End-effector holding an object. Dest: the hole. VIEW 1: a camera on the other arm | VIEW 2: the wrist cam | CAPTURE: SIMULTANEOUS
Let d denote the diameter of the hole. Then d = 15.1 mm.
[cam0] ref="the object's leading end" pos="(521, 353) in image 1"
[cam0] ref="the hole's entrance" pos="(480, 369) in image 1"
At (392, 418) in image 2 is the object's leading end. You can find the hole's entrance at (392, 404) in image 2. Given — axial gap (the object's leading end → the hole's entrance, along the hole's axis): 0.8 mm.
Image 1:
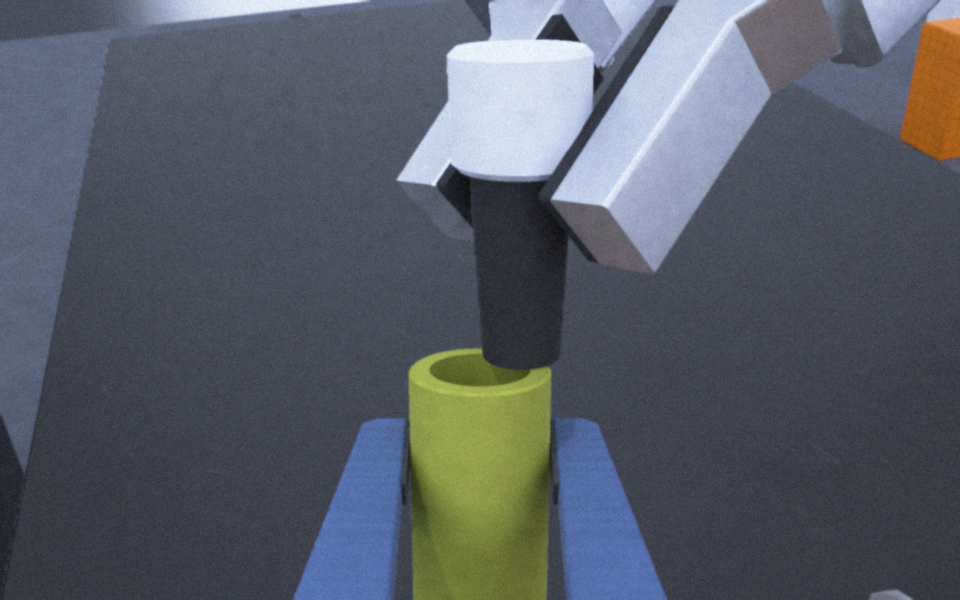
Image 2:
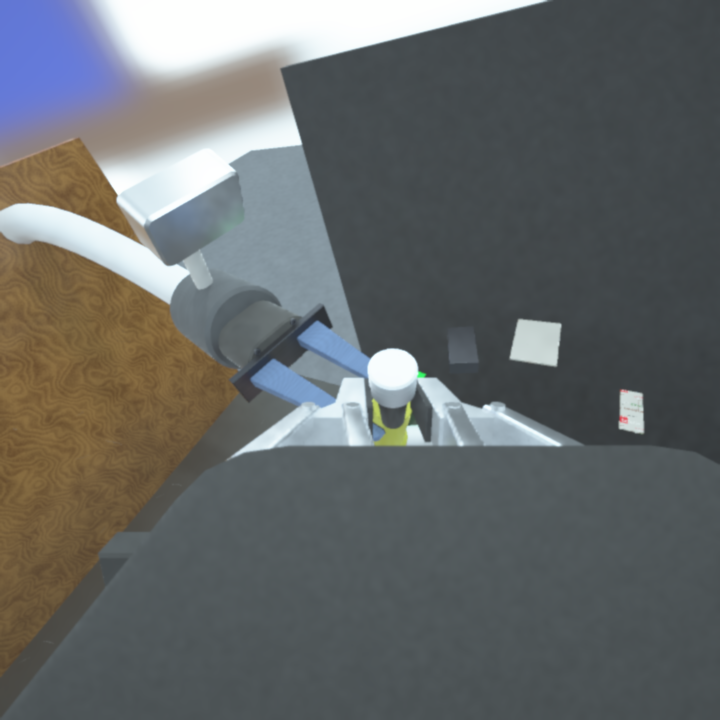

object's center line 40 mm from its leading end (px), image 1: (520, 88)
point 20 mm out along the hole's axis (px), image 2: (395, 386)
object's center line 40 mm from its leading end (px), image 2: (392, 375)
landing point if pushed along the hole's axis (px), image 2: (392, 418)
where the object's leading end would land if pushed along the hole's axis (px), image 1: (521, 358)
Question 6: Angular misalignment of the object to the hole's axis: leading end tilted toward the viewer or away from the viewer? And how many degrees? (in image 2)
toward, 4°
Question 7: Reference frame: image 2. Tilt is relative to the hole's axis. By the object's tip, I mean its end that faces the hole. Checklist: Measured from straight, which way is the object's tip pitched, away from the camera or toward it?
The tip is pitched 4° toward the camera.
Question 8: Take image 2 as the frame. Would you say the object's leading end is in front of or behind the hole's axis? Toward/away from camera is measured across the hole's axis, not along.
in front
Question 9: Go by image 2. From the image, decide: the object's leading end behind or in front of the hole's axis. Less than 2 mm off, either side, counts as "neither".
in front
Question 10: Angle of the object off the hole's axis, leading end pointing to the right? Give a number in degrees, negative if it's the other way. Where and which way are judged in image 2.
+5
